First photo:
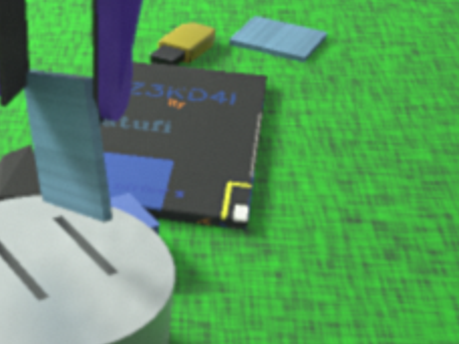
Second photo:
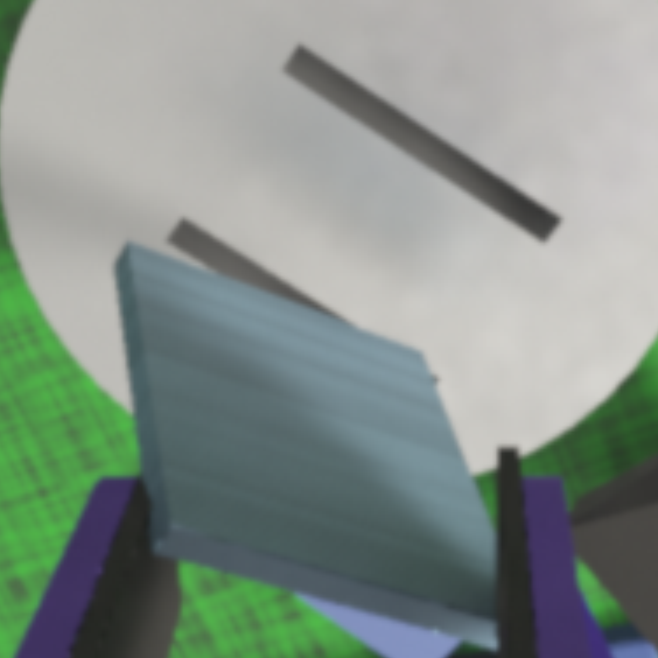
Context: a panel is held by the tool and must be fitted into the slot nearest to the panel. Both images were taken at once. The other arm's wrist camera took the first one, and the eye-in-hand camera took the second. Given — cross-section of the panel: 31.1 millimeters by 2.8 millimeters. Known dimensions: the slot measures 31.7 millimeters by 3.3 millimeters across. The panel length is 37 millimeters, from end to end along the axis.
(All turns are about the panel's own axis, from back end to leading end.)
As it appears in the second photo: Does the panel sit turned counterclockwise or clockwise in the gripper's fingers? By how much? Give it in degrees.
clockwise, 33°
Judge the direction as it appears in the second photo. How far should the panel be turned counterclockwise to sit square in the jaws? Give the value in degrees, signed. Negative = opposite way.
33
